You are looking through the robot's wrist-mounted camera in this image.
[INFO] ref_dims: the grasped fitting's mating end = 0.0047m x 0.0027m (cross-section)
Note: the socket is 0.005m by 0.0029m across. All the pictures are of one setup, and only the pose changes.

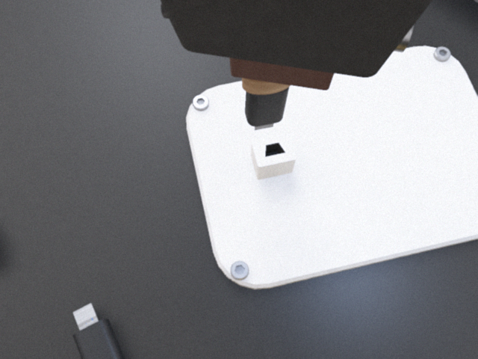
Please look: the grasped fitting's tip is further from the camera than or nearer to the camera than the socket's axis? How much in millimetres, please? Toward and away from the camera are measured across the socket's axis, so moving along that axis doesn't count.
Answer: 1.0 mm further
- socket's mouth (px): (273, 149)
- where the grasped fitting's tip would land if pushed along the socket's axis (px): (260, 144)
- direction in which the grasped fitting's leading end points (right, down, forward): [-0.02, 0.37, 0.93]

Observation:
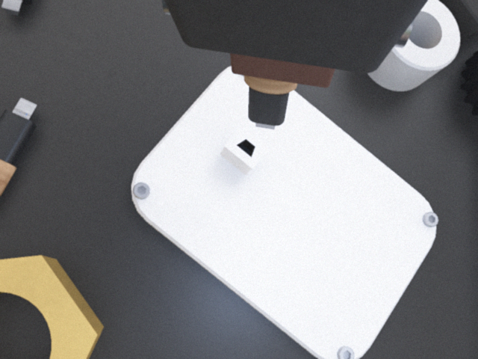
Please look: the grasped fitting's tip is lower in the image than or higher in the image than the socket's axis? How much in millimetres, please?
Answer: 0.1 mm lower
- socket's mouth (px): (247, 147)
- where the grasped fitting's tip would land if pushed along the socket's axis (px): (247, 147)
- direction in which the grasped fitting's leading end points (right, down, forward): [0.00, 0.37, 0.93]

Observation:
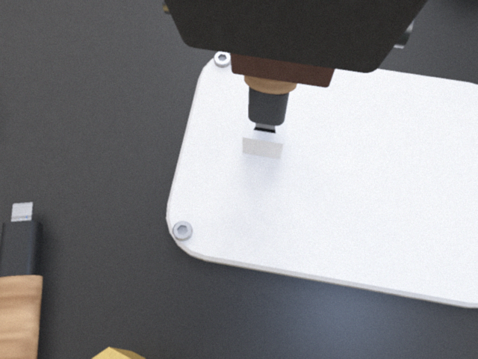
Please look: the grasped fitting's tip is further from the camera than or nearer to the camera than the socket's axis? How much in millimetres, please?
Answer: 0.0 mm
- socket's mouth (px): (265, 125)
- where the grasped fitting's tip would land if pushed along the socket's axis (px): (265, 125)
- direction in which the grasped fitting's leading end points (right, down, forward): [0.00, 0.37, 0.93]

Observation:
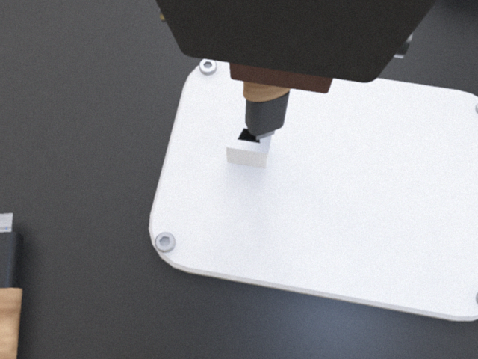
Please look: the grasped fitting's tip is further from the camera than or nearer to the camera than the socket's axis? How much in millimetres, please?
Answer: 0.7 mm further
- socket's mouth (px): (249, 135)
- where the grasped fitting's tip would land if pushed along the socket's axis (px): (263, 133)
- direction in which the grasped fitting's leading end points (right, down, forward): [-0.01, 0.42, 0.91]

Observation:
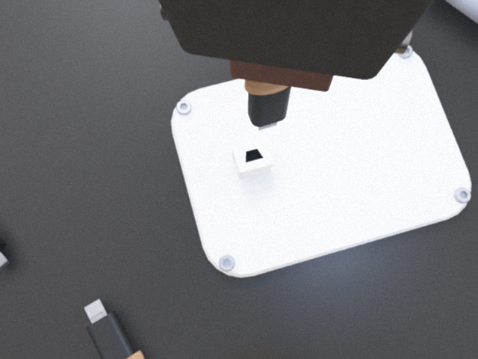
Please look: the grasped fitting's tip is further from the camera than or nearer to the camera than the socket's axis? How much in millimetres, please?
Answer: 1.0 mm further
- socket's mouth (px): (253, 155)
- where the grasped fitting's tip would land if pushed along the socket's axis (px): (258, 152)
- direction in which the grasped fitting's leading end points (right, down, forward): [0.00, 0.37, 0.93]

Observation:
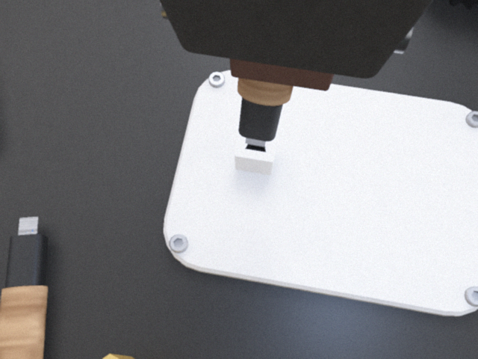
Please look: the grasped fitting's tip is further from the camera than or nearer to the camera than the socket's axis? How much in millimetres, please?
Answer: 3.8 mm nearer
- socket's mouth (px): (256, 144)
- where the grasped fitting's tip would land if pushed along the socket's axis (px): (254, 158)
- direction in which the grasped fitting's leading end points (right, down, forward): [-0.06, 0.46, 0.89]

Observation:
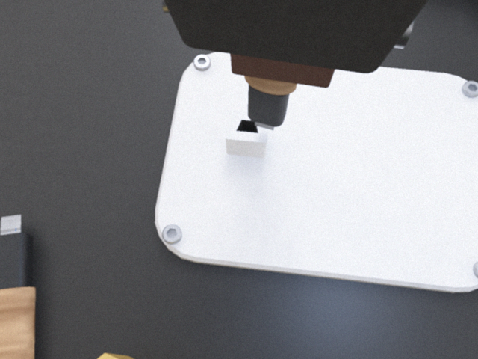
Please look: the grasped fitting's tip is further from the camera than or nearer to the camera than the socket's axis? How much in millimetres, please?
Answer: 0.5 mm nearer
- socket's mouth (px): (247, 126)
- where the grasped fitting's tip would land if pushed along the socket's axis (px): (265, 129)
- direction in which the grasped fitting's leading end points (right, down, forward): [0.00, 0.37, 0.93]
